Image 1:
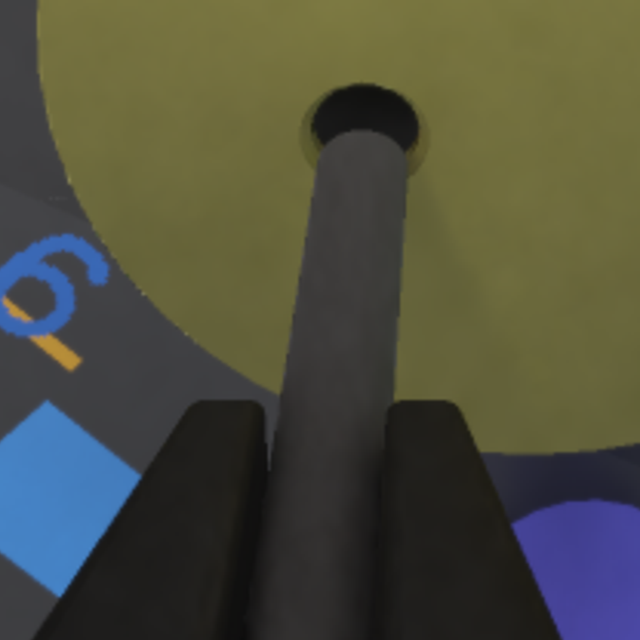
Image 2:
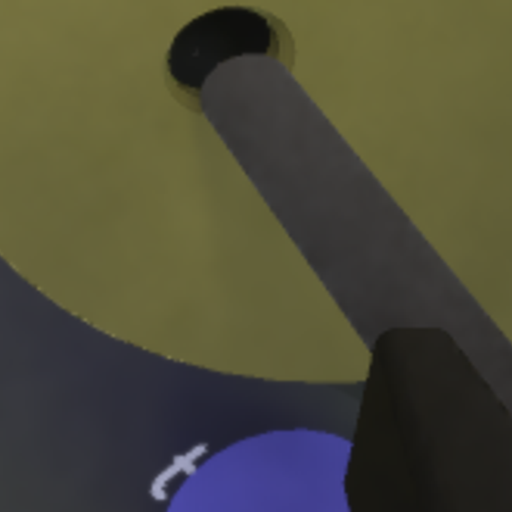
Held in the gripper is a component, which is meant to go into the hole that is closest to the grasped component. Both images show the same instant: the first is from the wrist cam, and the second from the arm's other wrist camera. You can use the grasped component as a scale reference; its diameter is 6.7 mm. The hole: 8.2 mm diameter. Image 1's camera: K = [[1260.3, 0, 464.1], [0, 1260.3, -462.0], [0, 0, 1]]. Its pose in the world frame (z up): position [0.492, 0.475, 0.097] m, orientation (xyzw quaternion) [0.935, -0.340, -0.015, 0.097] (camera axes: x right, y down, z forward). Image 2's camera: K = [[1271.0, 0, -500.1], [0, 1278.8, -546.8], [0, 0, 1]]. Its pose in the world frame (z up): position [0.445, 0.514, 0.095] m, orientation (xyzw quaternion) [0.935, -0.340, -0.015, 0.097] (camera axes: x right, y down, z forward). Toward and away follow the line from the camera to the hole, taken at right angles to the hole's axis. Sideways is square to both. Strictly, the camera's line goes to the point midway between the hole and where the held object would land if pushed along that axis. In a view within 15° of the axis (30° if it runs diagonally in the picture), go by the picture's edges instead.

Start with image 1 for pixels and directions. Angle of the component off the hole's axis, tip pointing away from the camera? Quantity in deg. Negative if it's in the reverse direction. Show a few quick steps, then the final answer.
Tip at [363, 163]
30 mm back along its center line: [315, 601]
If it were straight, that would be at [316, 602]
The difference has a component of 0.1 px toward the camera
At about 14.84 px/mm, that's 0.1 / 14.84 = 0.0 mm
Its back end leans asin(0.0 / 30) = 0° that way
Final answer: 0
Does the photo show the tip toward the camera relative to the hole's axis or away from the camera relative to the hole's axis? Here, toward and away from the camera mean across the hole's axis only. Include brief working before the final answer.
Image 1: tip at [363, 163], hole at [364, 137]
Image 2: tip at [242, 87], hole at [229, 61]
Let g be the gap along the axis, d the offset away from image 1's camera, and s the offset to the right in image 1
s ≈ 0.1 mm
In image 1 it looks 1.7 mm out along the axis: 0.65 g + 0.76 d = 1.7
In image 2 it looks -0.4 mm across the axis (right is positive): -0.71 d + 0.71 s = -0.4
Solving: g = 1.8 mm, d = 0.7 mm
Final answer: Away
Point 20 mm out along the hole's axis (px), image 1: [338, 379]
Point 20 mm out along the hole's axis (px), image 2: [417, 307]
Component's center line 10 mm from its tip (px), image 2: [328, 201]
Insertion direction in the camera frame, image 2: [0.00, -0.26, 0.97]
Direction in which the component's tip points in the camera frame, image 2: [0.00, -0.26, 0.97]
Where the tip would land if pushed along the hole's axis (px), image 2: [228, 69]
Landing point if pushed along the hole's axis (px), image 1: [365, 145]
